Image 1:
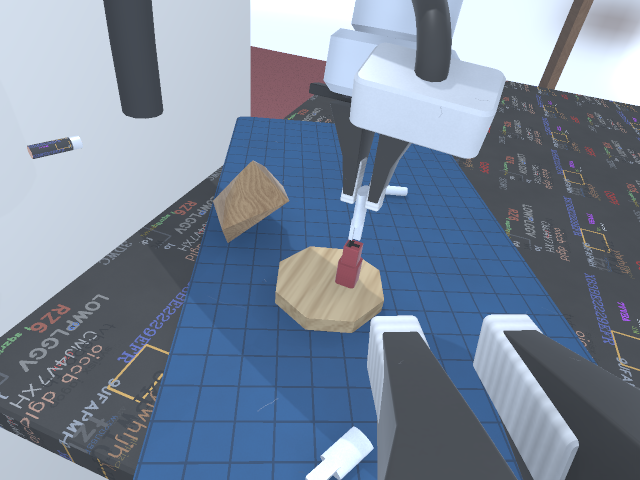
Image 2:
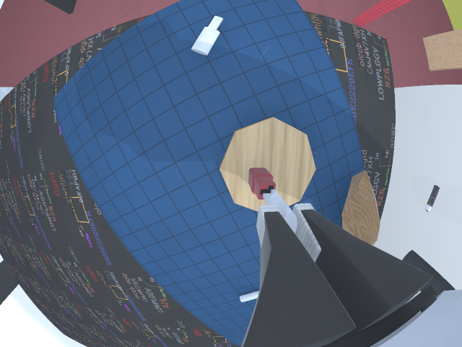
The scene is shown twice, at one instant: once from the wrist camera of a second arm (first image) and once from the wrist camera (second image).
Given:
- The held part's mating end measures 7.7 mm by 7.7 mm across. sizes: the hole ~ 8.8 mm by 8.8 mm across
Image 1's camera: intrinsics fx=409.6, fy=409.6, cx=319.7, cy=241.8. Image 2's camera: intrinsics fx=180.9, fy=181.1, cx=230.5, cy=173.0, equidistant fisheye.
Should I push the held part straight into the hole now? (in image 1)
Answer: Yes. It's lined up and straight, so guide it straight in.
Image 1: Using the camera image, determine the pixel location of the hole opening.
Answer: [353, 244]
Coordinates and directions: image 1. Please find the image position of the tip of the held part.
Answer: [355, 238]
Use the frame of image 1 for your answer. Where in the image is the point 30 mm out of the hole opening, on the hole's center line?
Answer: [360, 209]
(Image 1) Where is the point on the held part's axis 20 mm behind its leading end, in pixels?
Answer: [359, 214]
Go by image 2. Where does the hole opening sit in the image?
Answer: [266, 191]
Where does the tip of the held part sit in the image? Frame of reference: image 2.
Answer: [268, 195]
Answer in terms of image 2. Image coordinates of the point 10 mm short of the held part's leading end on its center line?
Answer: [272, 201]
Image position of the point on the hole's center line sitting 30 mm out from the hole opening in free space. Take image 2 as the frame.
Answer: [279, 212]
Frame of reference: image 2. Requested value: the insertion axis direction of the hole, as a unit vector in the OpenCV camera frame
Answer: [-0.04, -0.27, 0.96]
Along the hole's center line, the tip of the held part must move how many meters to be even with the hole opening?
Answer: 0.0057 m
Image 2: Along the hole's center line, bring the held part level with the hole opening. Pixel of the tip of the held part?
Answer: [266, 191]
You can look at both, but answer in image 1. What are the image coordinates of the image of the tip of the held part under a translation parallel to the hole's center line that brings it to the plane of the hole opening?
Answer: [353, 244]
